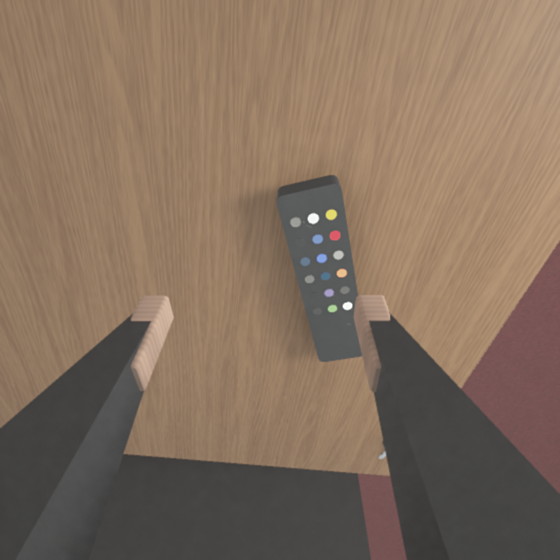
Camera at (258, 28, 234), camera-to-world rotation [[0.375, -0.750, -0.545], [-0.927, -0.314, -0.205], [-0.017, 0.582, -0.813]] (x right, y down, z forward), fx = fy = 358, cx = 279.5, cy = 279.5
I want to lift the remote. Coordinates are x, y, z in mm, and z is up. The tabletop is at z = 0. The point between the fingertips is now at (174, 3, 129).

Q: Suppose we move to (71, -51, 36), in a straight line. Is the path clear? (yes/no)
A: yes
